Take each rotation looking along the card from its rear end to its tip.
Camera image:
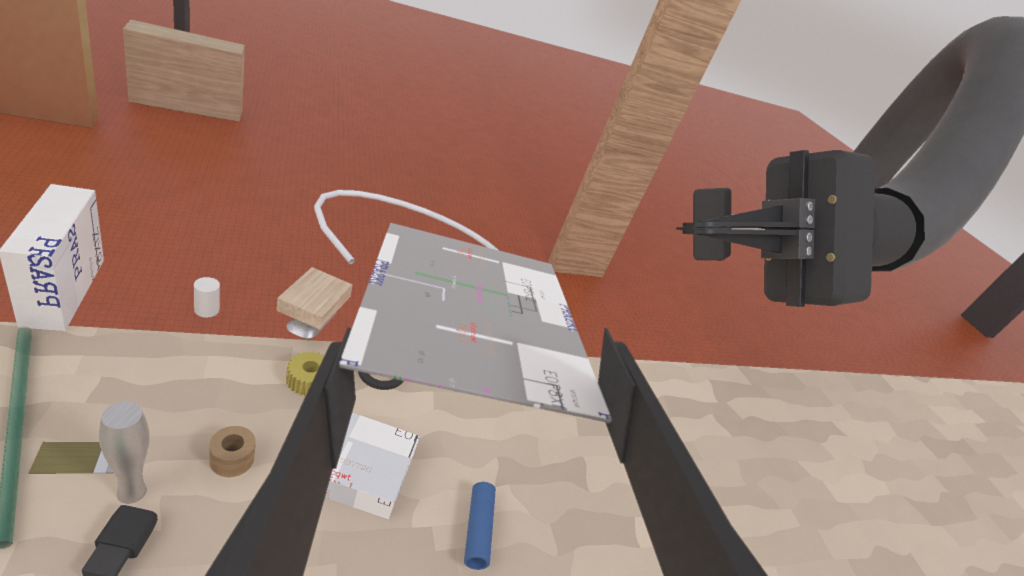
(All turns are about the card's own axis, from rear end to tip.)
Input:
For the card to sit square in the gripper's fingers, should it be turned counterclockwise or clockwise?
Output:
Counterclockwise
